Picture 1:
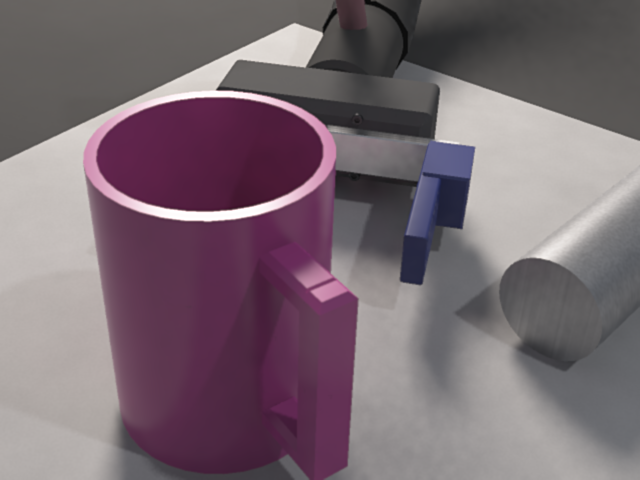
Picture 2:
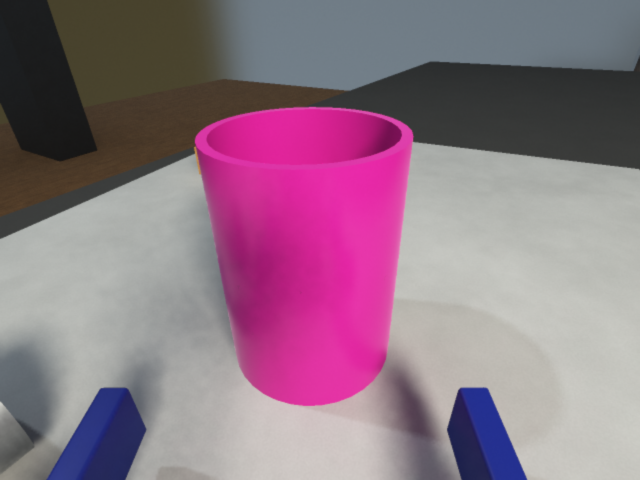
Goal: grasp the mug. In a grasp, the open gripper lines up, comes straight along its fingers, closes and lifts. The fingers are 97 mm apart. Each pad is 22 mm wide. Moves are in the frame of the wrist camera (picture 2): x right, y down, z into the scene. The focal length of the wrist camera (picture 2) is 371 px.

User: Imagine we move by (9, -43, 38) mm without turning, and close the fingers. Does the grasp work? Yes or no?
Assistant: Yes

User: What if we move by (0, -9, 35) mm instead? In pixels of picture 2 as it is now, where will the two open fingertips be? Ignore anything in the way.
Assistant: (180, 348) and (420, 347)

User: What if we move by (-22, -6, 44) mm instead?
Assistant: (138, 349) and (364, 348)

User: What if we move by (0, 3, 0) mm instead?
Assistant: (138, 420) and (451, 420)

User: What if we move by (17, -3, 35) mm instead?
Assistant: (223, 362) and (463, 362)

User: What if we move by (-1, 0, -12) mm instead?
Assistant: (112, 430) and (463, 430)

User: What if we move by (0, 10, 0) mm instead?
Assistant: (138, 441) and (451, 441)
